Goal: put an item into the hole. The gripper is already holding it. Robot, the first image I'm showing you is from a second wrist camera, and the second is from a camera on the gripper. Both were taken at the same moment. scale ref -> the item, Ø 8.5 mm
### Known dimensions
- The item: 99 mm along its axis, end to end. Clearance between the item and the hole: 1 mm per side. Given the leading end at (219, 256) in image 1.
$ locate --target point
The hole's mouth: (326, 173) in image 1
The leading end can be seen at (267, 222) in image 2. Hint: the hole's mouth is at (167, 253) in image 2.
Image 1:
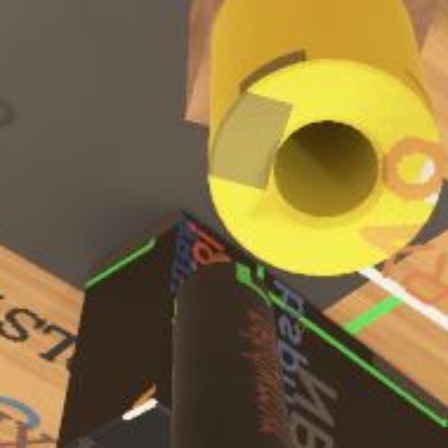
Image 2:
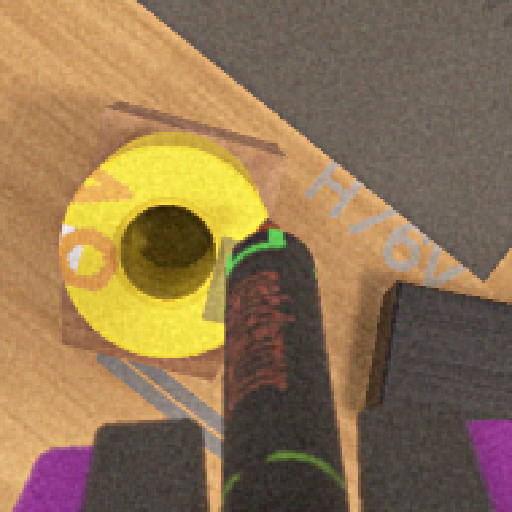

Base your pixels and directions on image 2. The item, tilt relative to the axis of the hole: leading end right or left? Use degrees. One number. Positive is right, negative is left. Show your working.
Leading end at (267, 222)
50 mm back along its center line: (280, 431)
If it were straight, that would be at (295, 294)
The difference has a component of 14.9 px left
At about 13.99 px/mm, that's 14.9 / 13.99 = 1.1 mm
Its tail end leans asin(1.1 / 50) = 1° that way, so its leading end points right
Answer: 1
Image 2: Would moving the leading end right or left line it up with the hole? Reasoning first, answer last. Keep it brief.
Leading end at (267, 222), hole at (167, 253)
Gap along the axis ≈ 9.2 mm
Pushed straight in, it lands at (264, 213)
Its miss has a component of 97.1 px right
Scale that way ≈ 9.27 px/mm
Offset = 97.1 / 9.27 = 10.5 mm
Answer: Left
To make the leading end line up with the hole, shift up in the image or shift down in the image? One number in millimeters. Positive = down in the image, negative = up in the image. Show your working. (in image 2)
Leading end at (267, 222), hole at (167, 253)
Gap along the axis ≈ 9.2 mm
Pushed straight in, it lands at (264, 213)
Its miss has a component of 39.1 px up in the image
Scale that way ≈ 9.25 px/mm
Offset = 39.1 / 9.25 = 4.2 mm
Answer: 4.2
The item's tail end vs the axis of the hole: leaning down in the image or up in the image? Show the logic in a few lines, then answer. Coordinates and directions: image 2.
Leading end at (267, 222)
50 mm back along its center line: (280, 431)
If it were straight, that would be at (295, 294)
The difference has a component of 139.0 px down in the image
At about 13.74 px/mm, that's 139.0 / 13.74 = 10.1 mm
Its tail end leans asin(10.1 / 50) = 12° that way, so its leading end points up in the image
Answer: Down
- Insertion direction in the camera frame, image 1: [-0.03, -0.59, 0.81]
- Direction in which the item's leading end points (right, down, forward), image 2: [-0.06, -0.41, 0.91]
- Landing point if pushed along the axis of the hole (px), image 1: (220, 211)
